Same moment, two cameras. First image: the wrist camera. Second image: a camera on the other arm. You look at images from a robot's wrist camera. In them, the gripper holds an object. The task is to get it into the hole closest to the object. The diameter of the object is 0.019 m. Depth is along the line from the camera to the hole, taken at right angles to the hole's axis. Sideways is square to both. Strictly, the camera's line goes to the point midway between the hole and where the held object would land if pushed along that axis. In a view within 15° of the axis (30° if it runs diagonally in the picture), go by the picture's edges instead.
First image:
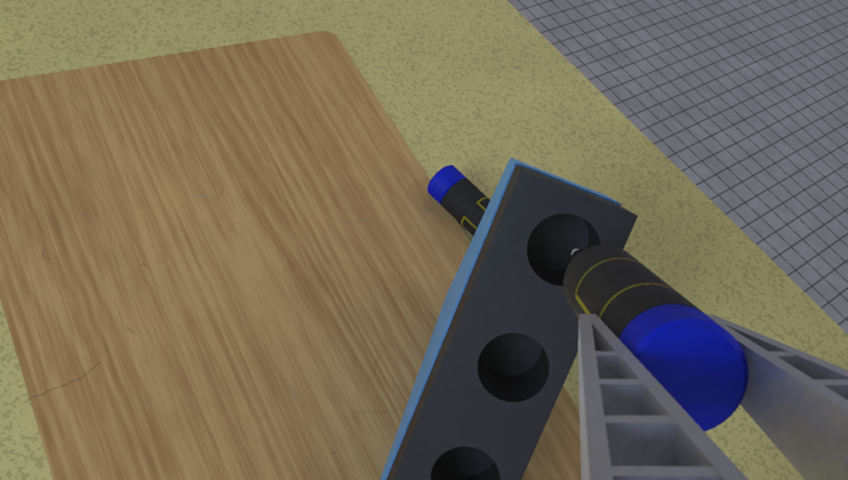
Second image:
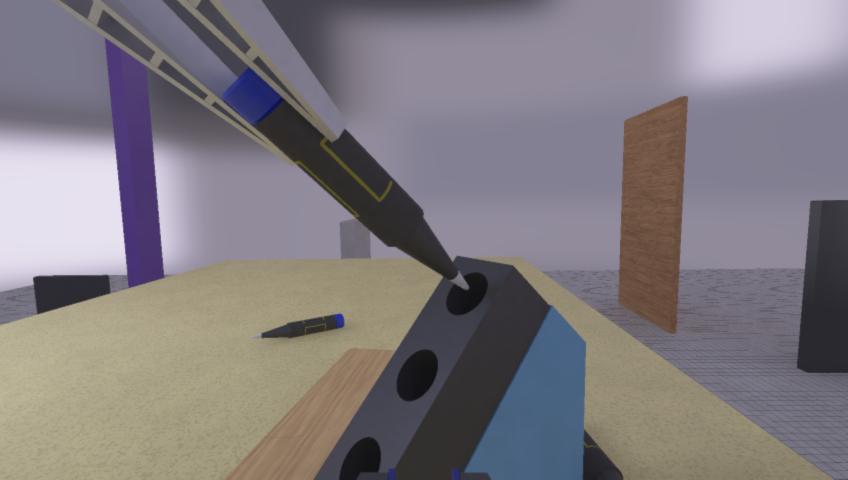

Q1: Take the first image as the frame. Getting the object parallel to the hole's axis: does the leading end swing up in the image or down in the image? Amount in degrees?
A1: down, 1°

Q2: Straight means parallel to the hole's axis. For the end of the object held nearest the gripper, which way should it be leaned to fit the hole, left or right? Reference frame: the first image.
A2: left

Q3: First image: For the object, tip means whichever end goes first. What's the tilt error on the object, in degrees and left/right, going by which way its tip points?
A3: 2° left
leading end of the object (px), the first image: (575, 252)
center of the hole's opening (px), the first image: (563, 249)
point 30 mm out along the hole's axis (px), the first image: (576, 267)
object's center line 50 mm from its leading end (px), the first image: (609, 290)
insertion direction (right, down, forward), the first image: [0.07, -0.14, 0.99]
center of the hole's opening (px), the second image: (466, 293)
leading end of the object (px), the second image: (467, 288)
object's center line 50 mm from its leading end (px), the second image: (389, 213)
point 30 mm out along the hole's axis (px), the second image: (422, 252)
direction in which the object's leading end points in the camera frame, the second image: [0.61, 0.60, 0.52]
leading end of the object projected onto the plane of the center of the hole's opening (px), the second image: (471, 292)
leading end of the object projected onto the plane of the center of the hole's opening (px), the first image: (573, 250)
